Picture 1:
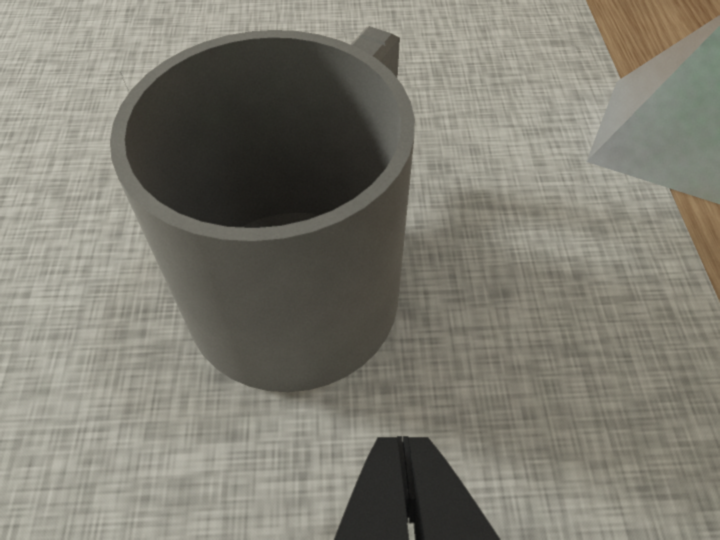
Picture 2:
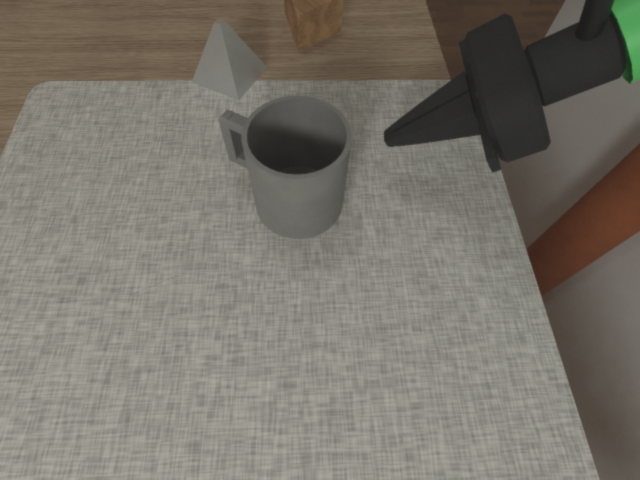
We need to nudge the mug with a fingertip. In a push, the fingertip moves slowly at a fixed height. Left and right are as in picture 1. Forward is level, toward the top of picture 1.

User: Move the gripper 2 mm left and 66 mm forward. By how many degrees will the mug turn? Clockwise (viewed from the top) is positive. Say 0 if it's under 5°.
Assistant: -19

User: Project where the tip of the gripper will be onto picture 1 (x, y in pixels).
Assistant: [388, 229]
